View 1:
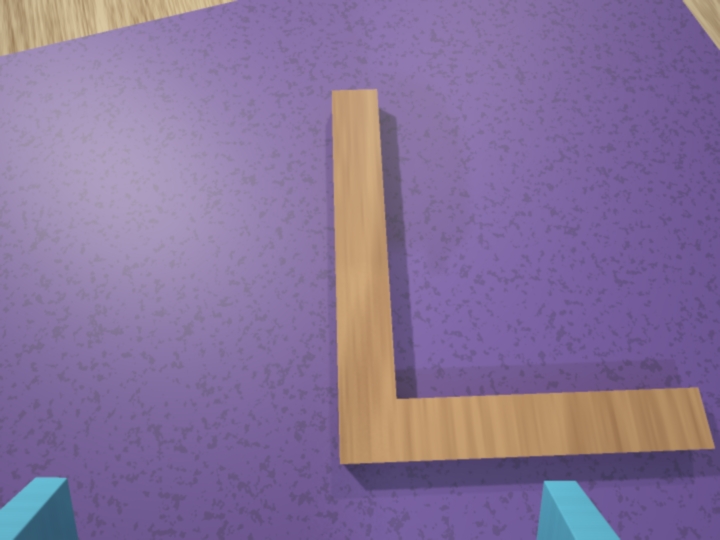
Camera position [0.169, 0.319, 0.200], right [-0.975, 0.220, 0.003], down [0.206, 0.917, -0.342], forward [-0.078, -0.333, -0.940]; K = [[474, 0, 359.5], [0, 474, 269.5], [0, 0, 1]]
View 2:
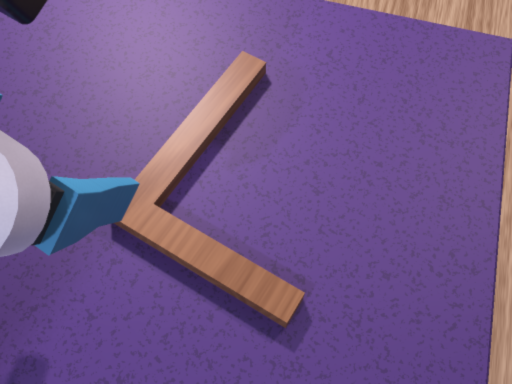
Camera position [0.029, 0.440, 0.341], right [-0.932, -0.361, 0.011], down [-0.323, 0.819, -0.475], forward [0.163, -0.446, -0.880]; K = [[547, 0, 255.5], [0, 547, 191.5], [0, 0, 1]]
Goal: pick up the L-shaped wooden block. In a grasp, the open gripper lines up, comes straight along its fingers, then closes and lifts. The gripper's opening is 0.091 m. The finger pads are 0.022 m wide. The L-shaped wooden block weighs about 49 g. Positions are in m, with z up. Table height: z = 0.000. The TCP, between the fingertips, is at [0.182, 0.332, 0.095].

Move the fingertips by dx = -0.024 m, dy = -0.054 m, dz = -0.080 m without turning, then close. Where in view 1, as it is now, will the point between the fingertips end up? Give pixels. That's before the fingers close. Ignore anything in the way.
[362, 328]

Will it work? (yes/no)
yes

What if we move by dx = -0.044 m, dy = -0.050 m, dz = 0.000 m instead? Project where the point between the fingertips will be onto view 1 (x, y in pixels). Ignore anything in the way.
[449, 252]

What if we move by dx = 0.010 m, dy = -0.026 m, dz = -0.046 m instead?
[275, 417]

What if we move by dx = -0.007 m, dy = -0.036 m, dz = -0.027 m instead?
[317, 363]

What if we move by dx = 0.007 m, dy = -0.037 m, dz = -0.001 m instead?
[247, 352]

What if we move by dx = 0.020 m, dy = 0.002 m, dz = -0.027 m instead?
[241, 536]

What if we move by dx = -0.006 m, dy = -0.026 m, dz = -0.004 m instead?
[315, 387]
